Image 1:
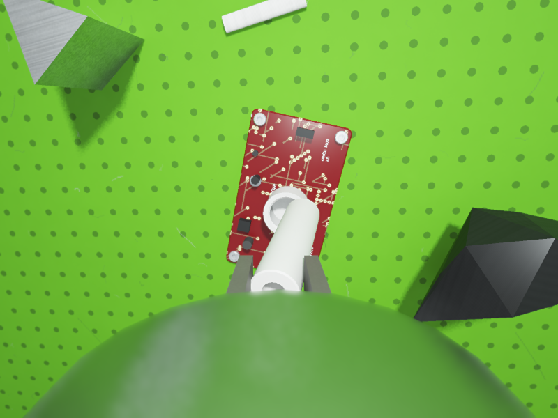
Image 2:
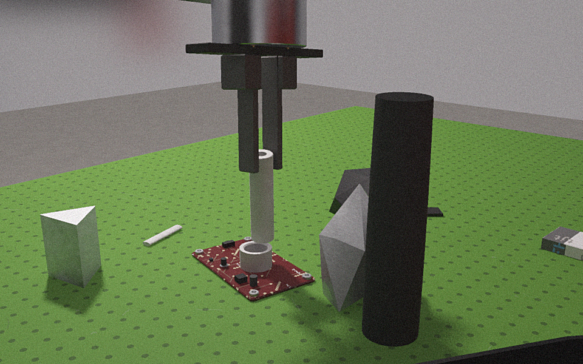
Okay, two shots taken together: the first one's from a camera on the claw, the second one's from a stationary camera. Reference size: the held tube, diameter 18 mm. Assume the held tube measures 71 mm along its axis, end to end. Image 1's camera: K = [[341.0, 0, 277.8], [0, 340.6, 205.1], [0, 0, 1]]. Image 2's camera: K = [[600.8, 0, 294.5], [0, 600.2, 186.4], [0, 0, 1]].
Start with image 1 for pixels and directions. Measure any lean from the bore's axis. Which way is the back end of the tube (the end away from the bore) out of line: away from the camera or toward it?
Away from the camera
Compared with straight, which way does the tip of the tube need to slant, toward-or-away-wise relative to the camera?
Away from the camera
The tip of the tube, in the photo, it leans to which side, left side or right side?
right
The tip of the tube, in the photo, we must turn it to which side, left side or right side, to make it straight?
left
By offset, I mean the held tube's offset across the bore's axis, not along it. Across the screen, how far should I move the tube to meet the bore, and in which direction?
9 mm to the left
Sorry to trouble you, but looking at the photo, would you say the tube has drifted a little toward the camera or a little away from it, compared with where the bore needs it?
toward
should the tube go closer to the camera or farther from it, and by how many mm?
farther from the camera, 4 mm
